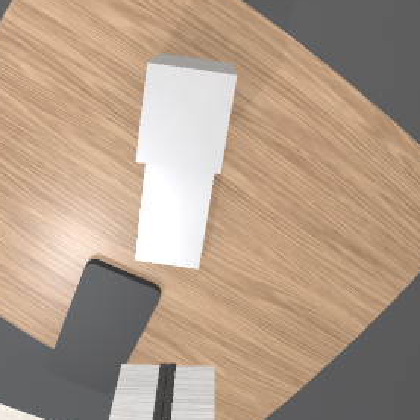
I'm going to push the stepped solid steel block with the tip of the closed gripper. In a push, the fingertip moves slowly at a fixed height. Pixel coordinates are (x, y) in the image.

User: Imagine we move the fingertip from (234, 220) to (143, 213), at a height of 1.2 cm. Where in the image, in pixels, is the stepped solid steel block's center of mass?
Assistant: (184, 135)

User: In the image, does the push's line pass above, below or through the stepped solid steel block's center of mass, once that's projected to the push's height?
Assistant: Below it

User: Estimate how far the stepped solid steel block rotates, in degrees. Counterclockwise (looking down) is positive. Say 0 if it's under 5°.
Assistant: -36
